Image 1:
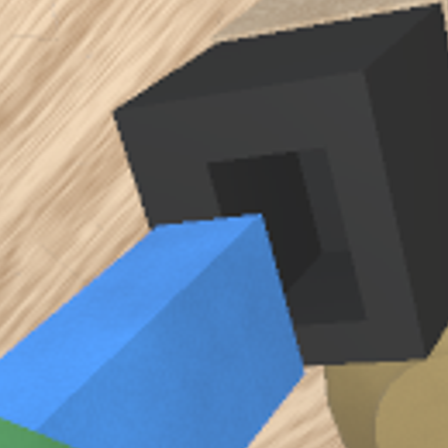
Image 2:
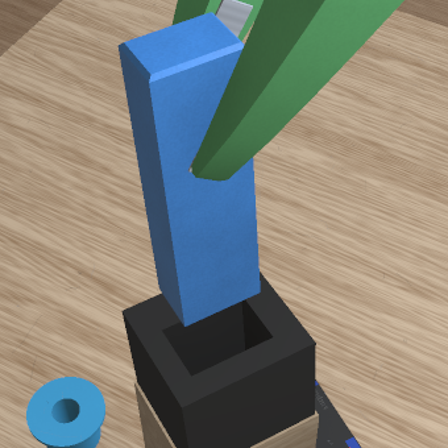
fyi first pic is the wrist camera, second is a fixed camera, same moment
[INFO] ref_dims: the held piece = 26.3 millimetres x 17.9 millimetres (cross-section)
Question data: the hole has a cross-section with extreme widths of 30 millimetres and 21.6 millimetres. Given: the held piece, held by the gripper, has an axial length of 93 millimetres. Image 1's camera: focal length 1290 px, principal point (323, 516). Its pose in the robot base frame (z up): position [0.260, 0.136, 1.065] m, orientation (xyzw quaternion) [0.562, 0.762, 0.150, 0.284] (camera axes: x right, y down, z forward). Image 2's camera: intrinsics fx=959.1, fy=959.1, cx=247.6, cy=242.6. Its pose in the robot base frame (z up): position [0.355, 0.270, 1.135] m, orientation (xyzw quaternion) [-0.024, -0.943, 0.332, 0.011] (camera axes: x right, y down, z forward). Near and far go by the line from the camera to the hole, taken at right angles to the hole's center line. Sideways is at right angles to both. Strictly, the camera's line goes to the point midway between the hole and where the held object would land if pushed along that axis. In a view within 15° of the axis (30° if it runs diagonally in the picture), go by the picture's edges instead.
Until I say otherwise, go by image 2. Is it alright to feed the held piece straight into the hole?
Yes. It's lined up and straight, so slide it straight in.
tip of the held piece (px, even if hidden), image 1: (235, 297)
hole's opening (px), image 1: (287, 243)
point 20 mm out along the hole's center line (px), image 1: (239, 293)
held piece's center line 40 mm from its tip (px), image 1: (111, 426)
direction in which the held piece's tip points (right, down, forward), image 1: [0.36, -0.55, 0.75]
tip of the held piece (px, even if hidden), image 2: (209, 293)
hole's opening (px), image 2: (217, 333)
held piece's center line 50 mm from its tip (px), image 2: (196, 174)
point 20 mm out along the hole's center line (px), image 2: (212, 293)
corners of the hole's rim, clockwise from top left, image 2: (161, 330), (241, 294), (273, 337), (191, 376)
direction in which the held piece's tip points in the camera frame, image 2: [0.04, 0.69, 0.72]
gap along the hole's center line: 2.0 cm
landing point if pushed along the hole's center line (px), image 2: (214, 332)
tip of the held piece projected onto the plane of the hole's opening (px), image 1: (284, 247)
